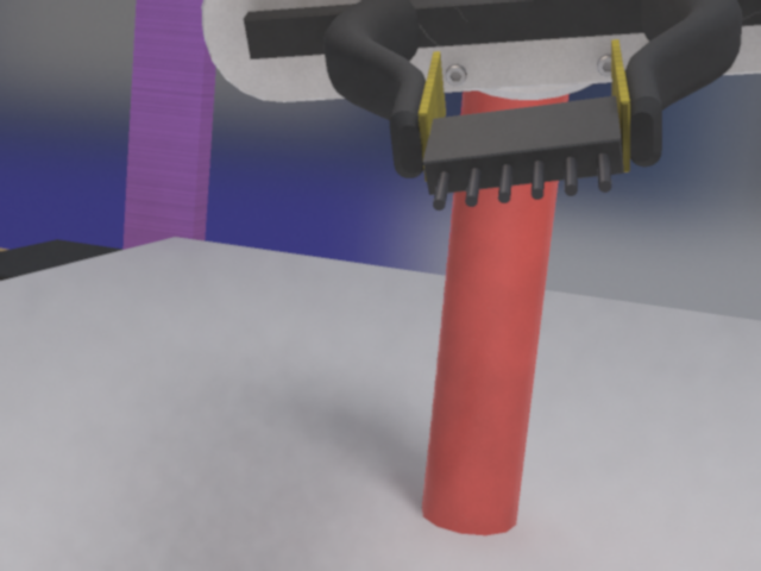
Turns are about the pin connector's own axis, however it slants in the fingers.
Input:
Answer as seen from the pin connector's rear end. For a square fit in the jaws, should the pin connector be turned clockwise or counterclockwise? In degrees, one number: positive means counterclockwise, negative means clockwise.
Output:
4

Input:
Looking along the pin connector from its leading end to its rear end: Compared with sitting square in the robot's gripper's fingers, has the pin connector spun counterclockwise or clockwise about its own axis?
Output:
Counterclockwise

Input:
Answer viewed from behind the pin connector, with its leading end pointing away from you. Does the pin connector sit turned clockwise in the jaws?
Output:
Yes

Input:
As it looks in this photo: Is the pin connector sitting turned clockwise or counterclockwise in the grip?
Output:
Counterclockwise
